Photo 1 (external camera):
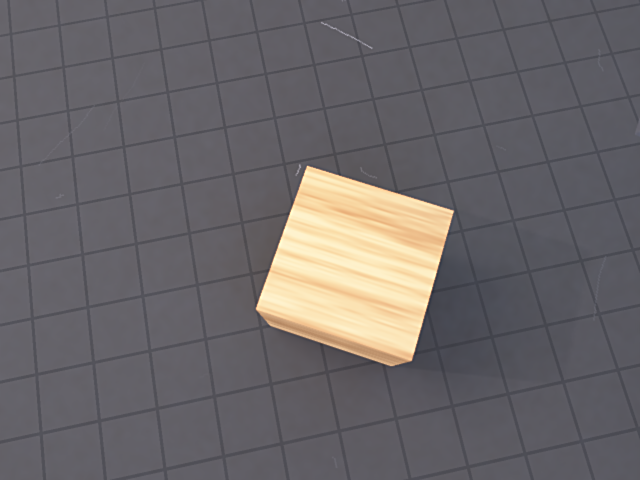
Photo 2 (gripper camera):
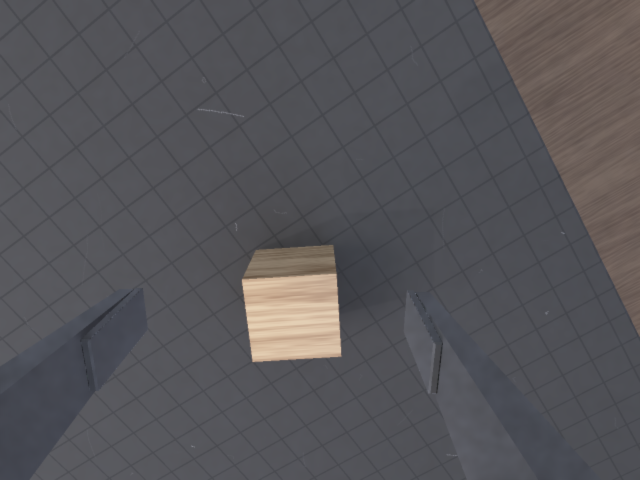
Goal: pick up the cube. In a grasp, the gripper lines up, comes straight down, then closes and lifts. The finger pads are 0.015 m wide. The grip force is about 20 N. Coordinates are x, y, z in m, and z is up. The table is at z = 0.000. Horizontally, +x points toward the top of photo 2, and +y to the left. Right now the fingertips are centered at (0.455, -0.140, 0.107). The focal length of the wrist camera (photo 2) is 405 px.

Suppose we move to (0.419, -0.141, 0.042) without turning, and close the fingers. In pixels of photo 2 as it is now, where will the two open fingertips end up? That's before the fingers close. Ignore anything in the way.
(210, 314) and (378, 315)

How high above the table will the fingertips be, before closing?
0.042 m

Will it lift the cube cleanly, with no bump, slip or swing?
Yes.

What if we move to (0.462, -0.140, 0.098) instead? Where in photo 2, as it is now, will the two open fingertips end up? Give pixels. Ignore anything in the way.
(153, 276) and (401, 278)

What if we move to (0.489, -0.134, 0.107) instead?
(114, 208) and (393, 211)

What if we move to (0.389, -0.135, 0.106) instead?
(156, 462) and (381, 463)
